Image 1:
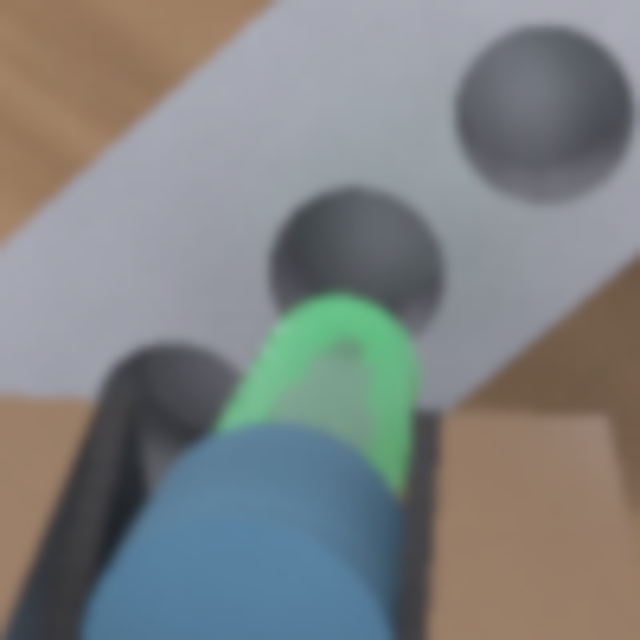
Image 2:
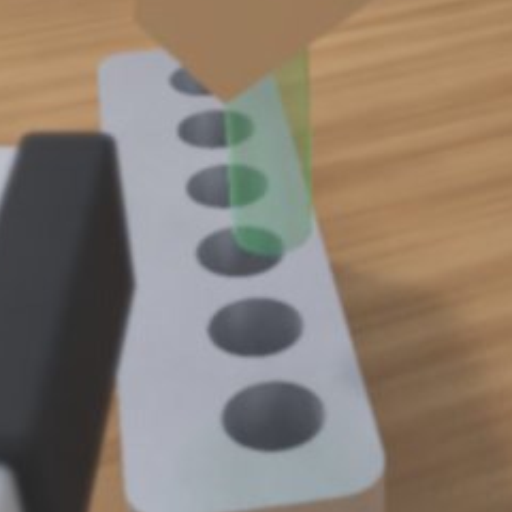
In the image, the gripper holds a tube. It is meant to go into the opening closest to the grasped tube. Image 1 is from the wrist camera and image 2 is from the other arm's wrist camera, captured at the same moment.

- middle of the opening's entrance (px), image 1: (355, 274)
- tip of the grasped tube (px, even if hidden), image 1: (340, 372)
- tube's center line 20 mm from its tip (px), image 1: (305, 470)
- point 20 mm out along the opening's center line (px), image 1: (329, 340)
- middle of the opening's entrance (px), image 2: (255, 326)
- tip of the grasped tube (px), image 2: (272, 234)
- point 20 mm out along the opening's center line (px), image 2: (249, 201)
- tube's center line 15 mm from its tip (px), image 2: (268, 133)
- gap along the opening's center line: 15.9 mm
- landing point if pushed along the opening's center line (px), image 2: (276, 332)
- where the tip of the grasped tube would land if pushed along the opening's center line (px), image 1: (360, 316)

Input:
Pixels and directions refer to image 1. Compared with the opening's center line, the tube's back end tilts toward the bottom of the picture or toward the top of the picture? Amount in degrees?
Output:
0 degrees

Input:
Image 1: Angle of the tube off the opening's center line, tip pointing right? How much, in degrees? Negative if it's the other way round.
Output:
0

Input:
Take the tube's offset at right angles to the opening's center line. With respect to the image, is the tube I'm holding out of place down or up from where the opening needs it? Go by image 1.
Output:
down

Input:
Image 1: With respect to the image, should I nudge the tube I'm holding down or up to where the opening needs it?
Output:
up

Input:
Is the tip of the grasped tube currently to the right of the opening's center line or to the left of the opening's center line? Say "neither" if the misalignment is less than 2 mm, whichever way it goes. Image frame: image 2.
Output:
right

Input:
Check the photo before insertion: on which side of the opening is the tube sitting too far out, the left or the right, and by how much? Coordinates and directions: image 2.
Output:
The right, 2.7 mm
